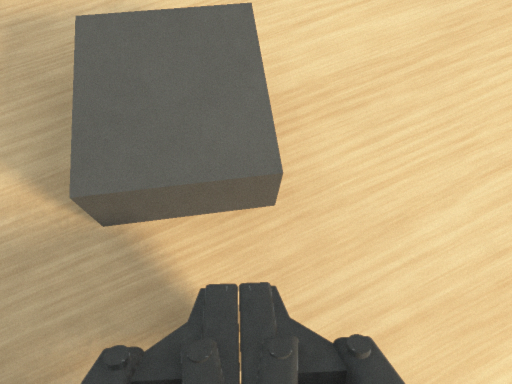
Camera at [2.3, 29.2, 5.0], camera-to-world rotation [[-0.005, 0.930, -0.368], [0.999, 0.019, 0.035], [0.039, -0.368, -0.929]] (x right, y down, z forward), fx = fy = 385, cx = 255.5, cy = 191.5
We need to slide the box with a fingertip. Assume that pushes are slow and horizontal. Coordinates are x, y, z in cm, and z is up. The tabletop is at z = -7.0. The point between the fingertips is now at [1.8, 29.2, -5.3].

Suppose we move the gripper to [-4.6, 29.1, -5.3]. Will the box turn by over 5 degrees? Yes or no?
Yes

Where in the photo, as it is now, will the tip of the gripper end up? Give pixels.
[240, 108]

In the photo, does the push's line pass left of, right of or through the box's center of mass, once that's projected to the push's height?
Right of it

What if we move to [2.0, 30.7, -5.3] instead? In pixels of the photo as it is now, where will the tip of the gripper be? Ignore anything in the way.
[299, 334]

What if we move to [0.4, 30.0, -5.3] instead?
[269, 270]

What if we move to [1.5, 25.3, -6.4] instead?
[98, 313]
